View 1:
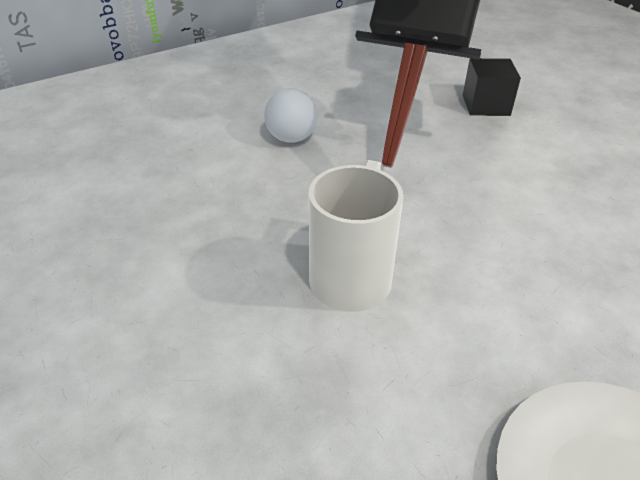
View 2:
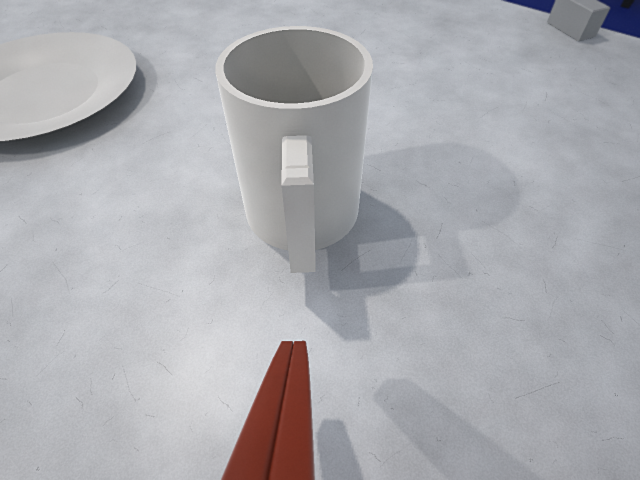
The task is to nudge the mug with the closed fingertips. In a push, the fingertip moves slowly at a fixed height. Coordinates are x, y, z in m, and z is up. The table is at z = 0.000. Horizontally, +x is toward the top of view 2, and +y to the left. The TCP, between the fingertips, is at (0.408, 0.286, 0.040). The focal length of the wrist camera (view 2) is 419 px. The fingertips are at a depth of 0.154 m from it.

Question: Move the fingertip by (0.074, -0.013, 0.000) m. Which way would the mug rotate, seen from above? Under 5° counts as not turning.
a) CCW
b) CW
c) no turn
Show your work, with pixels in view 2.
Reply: The push goes from (294, 354) to (327, 206).
In view 2, it goes mostly up.
The center of mass is at (299, 162).
The push's line passes right of the center of mass.
Pushing up, right of the center of mass, turns it counterclockwise.
Answer: a

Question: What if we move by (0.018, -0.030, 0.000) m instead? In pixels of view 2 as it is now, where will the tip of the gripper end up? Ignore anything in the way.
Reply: (372, 309)

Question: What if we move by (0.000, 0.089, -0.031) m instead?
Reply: (89, 384)
